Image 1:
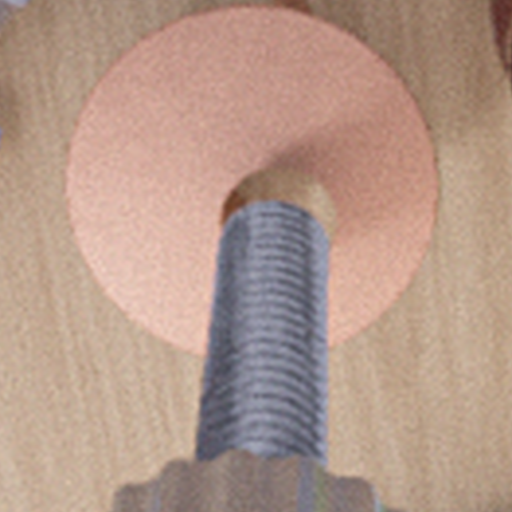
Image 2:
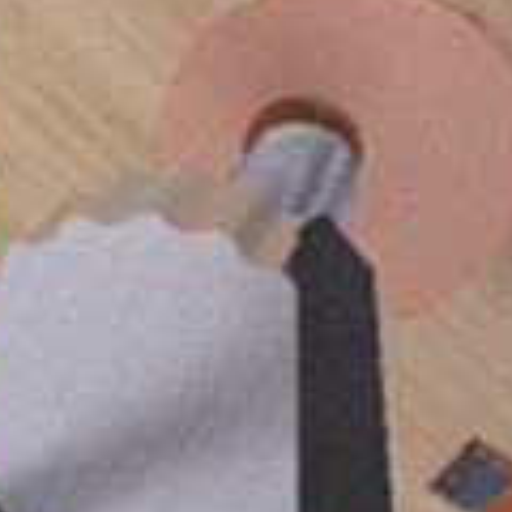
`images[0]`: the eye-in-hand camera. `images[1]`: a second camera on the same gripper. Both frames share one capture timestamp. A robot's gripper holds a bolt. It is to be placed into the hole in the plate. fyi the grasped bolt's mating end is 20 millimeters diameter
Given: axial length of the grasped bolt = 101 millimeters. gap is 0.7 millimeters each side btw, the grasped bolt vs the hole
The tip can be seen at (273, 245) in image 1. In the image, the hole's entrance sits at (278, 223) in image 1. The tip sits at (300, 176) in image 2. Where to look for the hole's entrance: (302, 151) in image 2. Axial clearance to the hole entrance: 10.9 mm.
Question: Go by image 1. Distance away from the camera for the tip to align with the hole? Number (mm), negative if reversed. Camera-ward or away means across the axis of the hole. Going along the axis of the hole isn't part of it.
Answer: -0.3
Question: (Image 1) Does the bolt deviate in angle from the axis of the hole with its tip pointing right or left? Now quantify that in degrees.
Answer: Left, 4.1 degrees
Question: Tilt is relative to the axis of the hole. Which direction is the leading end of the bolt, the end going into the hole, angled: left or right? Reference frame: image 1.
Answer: left
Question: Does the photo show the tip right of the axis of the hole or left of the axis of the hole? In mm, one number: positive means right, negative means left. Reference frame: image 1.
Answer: 0.0
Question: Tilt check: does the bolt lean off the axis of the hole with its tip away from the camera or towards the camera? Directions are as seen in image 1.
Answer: Towards
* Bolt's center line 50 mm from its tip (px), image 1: (262, 432)
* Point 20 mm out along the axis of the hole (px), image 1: (270, 262)
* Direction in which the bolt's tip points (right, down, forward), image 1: [-0.04, -0.72, 0.70]
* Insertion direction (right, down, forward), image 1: [-0.02, -0.53, 0.84]
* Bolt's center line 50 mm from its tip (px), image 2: (239, 270)
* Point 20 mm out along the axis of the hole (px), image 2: (300, 201)
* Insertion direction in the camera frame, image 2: [-0.01, -0.49, 0.87]
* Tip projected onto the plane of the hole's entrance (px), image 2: (301, 149)
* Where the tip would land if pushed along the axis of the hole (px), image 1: (278, 224)
